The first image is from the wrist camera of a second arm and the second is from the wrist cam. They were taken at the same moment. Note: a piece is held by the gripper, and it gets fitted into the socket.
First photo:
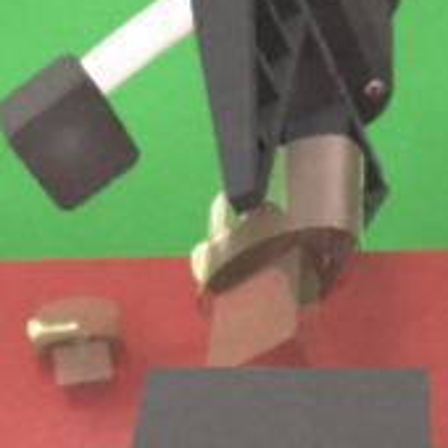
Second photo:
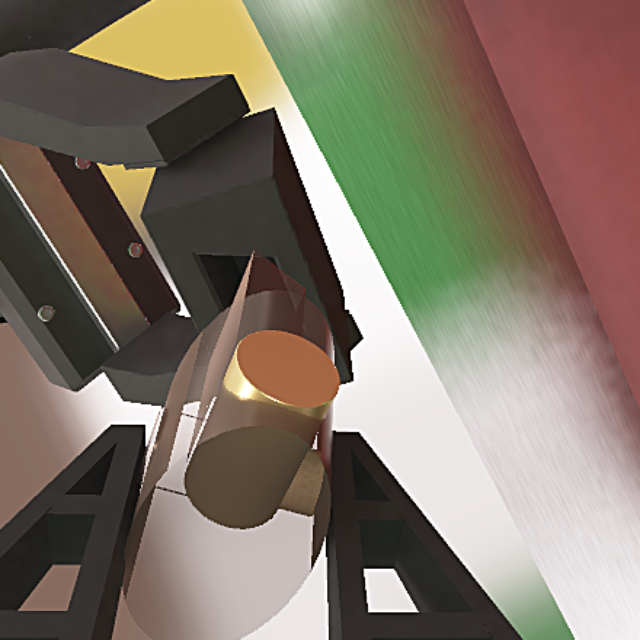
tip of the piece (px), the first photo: (265, 371)
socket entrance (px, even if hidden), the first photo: (291, 410)
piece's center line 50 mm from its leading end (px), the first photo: (282, 200)
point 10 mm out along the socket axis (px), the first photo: (294, 370)
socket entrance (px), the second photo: (258, 307)
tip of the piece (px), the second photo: (260, 313)
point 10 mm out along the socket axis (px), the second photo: (256, 337)
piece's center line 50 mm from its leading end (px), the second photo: (224, 540)
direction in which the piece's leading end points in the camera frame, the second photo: [-0.02, -0.52, 0.85]
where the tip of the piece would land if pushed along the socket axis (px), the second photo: (262, 278)
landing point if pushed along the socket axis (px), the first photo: (260, 419)
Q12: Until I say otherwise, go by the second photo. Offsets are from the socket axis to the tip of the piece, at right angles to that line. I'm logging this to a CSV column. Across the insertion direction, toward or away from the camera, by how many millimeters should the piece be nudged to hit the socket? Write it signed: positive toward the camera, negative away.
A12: -7
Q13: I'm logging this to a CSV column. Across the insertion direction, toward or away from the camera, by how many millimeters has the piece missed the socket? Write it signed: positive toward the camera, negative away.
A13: 7
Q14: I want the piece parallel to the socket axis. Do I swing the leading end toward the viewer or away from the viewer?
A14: away
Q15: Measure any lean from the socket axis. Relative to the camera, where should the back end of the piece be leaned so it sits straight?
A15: Toward the camera
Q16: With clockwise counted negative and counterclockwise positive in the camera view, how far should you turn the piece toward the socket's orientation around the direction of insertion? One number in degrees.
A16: +39°
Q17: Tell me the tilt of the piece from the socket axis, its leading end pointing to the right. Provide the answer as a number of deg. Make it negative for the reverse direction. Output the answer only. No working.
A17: +4
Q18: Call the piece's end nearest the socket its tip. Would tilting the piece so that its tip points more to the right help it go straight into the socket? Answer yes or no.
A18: no
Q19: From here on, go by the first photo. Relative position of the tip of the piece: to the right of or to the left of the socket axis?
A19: left
